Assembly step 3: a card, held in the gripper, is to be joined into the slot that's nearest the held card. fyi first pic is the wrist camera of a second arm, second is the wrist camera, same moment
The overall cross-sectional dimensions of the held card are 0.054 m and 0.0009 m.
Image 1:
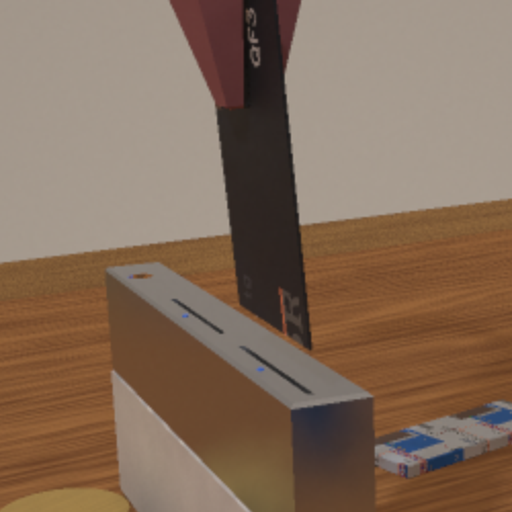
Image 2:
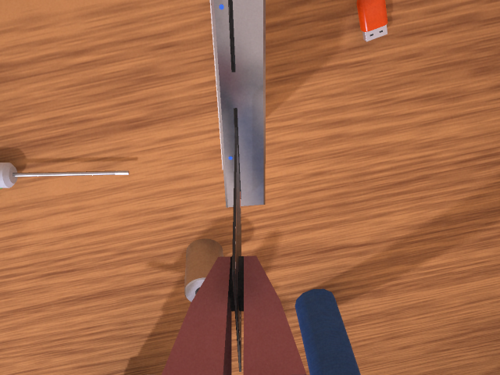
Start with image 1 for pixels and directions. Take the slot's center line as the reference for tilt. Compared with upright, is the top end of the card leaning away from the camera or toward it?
toward

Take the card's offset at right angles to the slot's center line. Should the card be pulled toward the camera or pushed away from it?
pushed

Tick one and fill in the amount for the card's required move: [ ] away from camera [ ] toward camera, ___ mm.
Away from camera, 3.2 mm

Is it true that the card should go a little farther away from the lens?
Yes

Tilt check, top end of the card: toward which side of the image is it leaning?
Left

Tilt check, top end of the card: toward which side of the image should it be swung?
Right

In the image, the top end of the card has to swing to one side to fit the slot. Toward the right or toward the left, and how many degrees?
Toward the right, 4°
